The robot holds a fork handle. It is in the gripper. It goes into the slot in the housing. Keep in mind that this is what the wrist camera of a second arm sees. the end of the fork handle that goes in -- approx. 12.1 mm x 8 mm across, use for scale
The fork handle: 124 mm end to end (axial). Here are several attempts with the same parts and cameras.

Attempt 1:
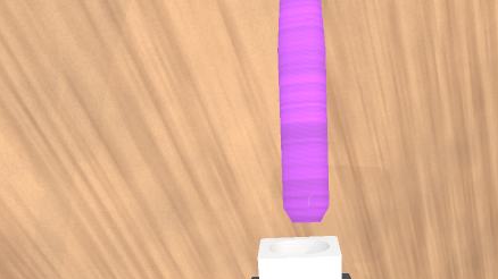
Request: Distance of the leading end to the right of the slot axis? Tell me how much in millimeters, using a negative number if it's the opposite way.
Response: 2.0

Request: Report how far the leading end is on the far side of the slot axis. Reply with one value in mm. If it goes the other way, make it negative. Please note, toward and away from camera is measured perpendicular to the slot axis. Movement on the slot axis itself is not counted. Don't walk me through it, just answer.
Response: 15.7

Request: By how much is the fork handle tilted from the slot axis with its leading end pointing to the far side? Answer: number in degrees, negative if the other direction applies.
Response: -17

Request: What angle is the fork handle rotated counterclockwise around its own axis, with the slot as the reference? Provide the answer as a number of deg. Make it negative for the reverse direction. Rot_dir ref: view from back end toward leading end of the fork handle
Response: -17
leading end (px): [306, 222]
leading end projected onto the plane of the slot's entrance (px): [306, 226]

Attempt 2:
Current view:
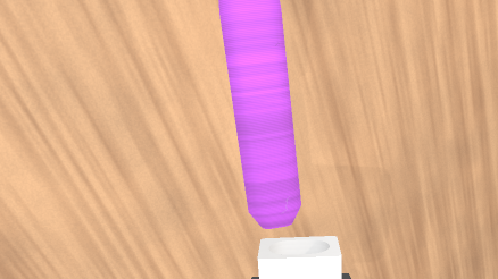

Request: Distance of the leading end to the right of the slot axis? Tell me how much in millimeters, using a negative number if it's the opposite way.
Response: -4.9

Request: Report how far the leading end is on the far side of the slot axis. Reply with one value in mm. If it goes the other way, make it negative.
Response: -0.6

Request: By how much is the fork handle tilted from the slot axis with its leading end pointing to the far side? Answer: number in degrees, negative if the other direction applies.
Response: 0

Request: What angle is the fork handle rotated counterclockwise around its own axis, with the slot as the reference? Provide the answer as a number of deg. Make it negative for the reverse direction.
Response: 13
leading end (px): [277, 224]
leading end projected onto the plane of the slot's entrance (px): [278, 248]

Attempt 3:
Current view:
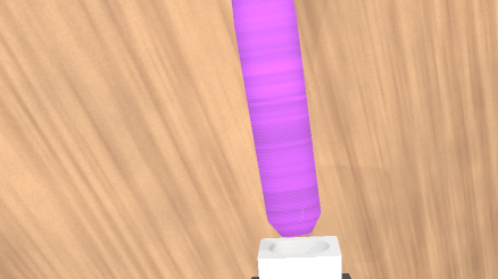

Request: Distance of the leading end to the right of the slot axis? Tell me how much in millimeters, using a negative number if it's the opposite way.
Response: -0.5

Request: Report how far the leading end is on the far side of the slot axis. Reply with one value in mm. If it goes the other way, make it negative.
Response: -2.6

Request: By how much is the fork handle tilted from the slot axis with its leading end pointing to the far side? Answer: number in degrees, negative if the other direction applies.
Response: 1

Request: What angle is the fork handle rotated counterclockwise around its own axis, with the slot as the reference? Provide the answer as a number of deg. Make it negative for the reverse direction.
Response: 0
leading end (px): [296, 232]
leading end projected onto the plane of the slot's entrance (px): [297, 250]

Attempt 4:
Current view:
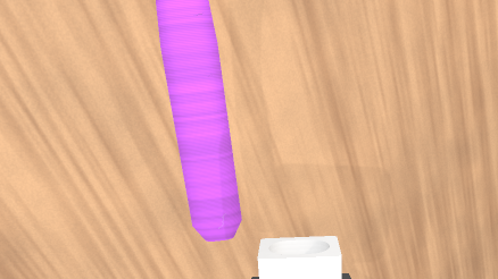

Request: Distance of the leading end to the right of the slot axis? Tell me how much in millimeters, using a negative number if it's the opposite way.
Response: -18.9

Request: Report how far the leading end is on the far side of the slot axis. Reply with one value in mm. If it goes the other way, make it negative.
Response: 9.1

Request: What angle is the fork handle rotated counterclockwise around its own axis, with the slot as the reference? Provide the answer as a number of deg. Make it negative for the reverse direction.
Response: 2
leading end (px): [219, 237]
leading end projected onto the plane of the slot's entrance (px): [219, 239]

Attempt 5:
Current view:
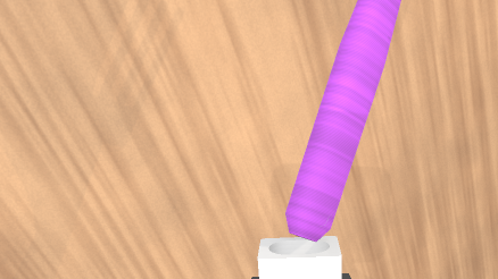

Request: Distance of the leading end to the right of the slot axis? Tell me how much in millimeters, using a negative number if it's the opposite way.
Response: 1.0

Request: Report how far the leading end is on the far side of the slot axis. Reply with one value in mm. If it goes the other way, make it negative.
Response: 0.1

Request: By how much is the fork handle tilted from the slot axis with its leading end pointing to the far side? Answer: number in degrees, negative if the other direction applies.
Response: -20

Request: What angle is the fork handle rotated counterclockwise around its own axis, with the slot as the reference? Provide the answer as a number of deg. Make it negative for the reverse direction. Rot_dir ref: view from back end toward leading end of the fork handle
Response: 37
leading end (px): [302, 237]
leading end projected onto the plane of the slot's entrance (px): [303, 246]

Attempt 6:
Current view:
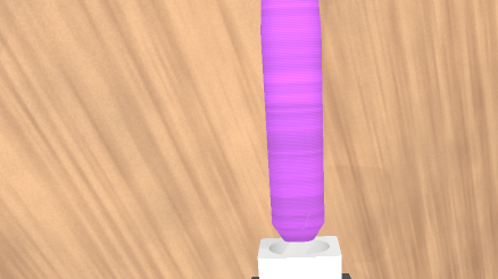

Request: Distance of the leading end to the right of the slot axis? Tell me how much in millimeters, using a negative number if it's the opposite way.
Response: 0.0

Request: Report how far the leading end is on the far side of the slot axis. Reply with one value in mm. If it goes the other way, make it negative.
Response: 0.0

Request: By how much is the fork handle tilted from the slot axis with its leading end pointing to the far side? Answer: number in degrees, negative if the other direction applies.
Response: 0

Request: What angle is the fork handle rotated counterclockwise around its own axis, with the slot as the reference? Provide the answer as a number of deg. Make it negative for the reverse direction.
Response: 0
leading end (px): [298, 238]
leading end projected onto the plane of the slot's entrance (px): [299, 246]

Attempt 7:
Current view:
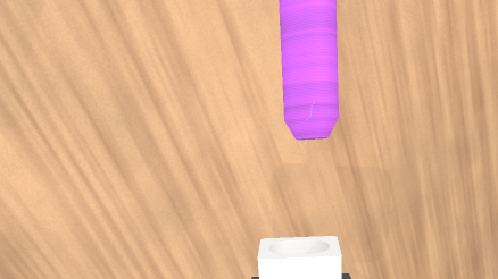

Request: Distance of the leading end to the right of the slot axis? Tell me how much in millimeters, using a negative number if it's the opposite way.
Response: 3.6

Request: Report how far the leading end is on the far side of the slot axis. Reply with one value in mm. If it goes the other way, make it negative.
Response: 0.2

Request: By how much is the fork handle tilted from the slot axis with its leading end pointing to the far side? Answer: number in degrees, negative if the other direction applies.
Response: -11

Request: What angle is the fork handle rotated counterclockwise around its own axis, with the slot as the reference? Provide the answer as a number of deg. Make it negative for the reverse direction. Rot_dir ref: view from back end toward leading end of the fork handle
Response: -27
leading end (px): [311, 138]
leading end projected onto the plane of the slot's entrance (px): [314, 246]

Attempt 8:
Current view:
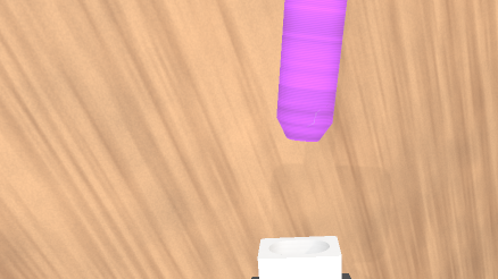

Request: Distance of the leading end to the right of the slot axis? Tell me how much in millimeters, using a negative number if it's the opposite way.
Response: 1.7

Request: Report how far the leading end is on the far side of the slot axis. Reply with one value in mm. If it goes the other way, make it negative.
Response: 1.9

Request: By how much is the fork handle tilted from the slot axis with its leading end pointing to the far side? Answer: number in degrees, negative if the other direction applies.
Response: 5

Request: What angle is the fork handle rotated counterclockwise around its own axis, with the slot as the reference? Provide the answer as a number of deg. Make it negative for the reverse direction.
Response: 1
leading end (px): [302, 138]
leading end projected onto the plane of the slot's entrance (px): [306, 243]
